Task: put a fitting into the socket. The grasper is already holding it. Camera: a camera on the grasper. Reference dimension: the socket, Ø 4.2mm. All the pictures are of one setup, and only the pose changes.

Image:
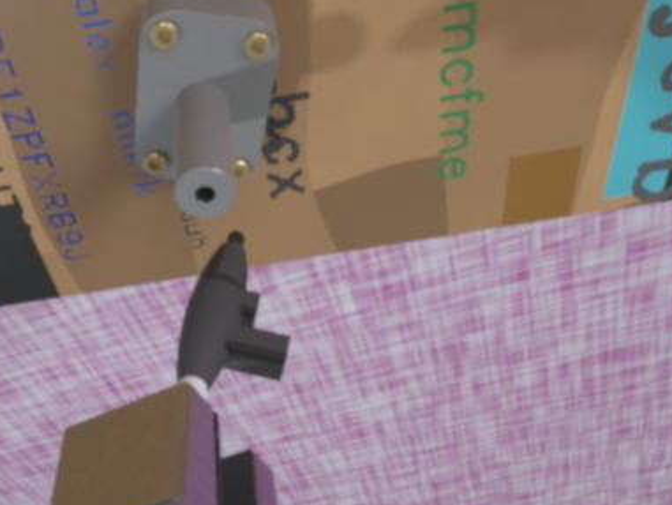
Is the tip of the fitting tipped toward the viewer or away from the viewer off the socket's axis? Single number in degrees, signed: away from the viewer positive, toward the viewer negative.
3
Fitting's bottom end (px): (236, 237)

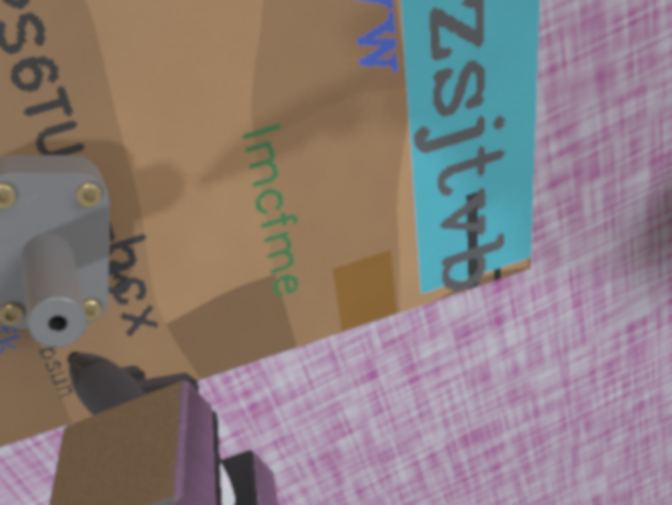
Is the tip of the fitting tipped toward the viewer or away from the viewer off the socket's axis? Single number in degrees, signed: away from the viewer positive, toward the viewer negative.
15
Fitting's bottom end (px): (75, 358)
